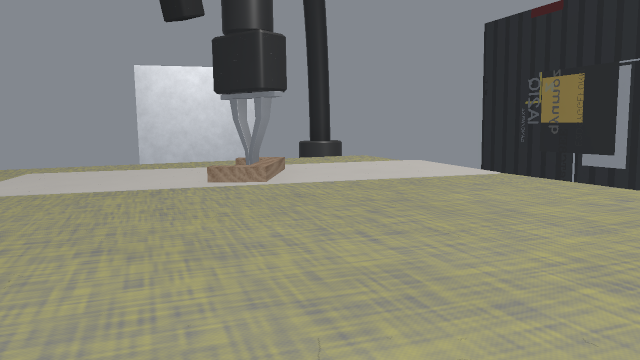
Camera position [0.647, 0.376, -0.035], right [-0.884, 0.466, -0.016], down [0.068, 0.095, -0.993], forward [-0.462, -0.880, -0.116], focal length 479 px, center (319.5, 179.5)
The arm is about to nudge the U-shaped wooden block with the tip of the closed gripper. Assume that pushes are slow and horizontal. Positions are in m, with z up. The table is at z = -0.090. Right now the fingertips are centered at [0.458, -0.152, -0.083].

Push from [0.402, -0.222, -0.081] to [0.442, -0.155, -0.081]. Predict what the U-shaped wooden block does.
It slides along with almost no turn.
